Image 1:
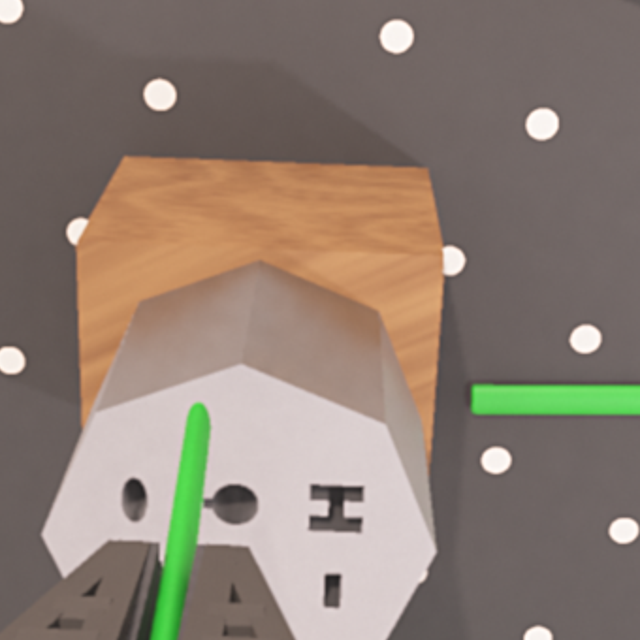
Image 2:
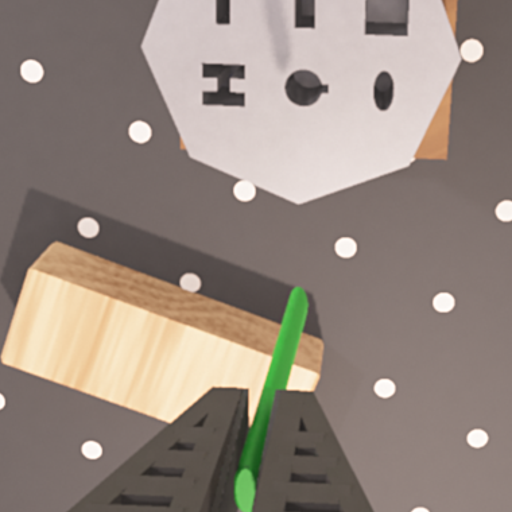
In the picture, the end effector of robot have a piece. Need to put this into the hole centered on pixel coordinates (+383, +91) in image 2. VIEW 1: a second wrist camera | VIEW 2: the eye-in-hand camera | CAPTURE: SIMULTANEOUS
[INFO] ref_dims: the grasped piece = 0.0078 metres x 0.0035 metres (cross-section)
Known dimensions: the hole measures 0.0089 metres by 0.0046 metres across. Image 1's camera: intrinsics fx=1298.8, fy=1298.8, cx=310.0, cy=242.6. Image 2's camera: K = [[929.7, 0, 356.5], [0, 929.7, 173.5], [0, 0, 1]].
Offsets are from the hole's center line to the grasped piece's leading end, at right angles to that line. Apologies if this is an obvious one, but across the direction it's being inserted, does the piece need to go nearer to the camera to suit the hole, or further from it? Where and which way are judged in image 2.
nearer

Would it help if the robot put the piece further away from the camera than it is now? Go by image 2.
No
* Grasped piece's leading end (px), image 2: (298, 304)
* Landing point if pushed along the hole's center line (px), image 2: (312, 236)
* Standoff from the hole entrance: 35 mm

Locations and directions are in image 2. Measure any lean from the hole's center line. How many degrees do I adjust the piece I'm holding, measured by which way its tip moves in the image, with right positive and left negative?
-2°

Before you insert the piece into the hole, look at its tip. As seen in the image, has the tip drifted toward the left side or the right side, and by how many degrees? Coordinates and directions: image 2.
The right side, 2 degrees

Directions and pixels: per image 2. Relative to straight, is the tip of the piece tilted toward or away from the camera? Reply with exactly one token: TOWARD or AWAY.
TOWARD

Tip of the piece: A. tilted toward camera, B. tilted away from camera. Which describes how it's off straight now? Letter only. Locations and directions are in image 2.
A
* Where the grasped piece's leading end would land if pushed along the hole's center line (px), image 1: (222, 321)

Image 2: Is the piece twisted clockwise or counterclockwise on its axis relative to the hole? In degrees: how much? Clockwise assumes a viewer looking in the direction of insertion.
0 degrees
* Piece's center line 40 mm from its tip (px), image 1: (174, 597)
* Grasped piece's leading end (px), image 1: (198, 426)
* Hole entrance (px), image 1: (134, 500)
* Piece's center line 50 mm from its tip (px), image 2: (251, 471)
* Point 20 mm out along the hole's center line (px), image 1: (114, 568)

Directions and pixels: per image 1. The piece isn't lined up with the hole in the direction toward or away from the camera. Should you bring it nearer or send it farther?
Farther

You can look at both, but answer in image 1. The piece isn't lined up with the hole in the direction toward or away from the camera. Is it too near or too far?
Too near
